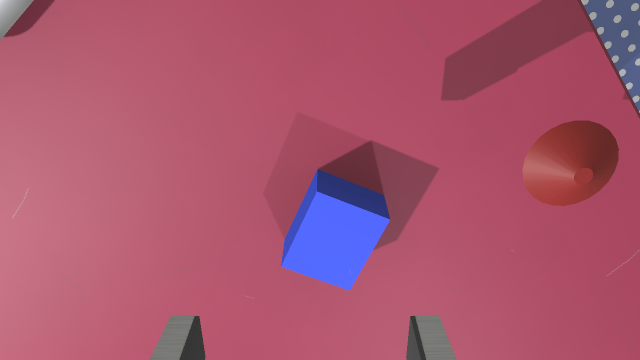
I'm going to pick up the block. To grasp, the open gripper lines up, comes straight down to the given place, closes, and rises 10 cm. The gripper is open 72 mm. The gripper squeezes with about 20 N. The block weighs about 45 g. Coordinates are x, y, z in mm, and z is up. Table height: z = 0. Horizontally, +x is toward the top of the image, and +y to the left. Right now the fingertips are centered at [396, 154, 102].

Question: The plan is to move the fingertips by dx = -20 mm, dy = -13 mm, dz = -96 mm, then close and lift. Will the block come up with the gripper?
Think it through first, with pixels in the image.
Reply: Open fingertips: [270, 236] and [400, 236]
Their height above the table: 6 mm
Way in: clear.
The fingers overlap it by 20 mm from their tips.
Width at the pads: 48 mm
Once gripped, the pads press on it about 5° from head-on.
Weight: about 45 g
Center of mass: [333, 230], 10 mm horizontally from the middle of where it's gripped
The pads can hold that.
Answer: Yes

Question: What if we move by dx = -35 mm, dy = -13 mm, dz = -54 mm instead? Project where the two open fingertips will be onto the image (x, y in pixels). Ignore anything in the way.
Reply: [262, 308] and [410, 308]

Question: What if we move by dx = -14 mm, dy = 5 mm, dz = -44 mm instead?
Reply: [217, 287] and [377, 287]

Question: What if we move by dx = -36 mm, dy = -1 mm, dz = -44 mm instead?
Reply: [235, 325] and [388, 325]
